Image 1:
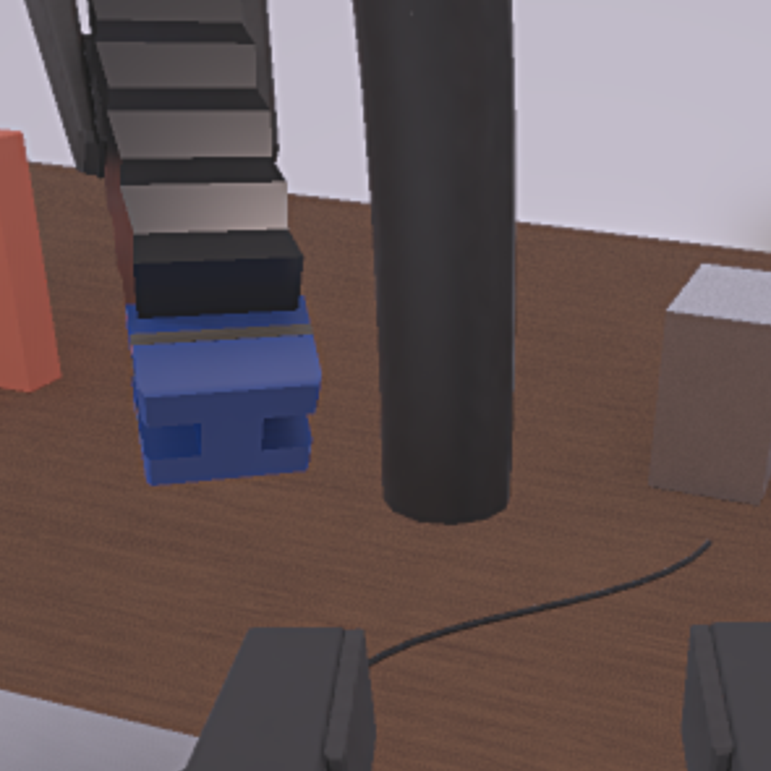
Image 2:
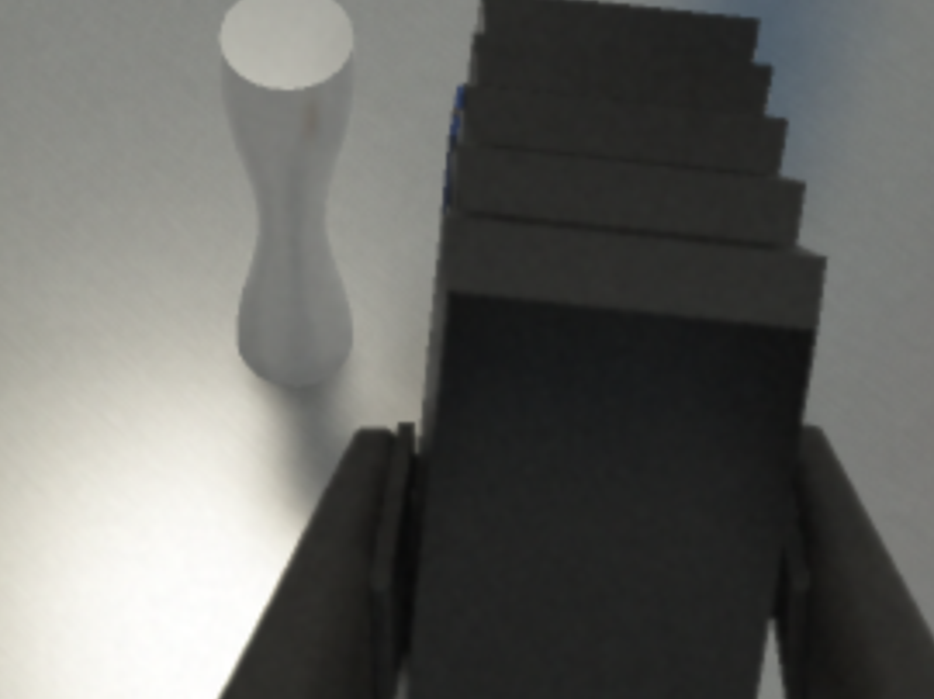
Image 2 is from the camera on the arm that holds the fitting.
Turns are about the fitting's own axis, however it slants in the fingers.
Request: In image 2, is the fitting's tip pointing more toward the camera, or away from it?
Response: away

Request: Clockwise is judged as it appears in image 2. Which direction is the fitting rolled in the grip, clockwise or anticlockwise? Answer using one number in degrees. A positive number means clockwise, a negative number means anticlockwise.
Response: 7

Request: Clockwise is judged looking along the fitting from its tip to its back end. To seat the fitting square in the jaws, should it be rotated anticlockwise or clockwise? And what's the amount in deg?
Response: clockwise, 7°

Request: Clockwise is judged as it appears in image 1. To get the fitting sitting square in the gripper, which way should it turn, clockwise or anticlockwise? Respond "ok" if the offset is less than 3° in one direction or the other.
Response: clockwise

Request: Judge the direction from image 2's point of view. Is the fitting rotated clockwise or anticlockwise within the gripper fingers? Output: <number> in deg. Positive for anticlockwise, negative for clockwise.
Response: -7
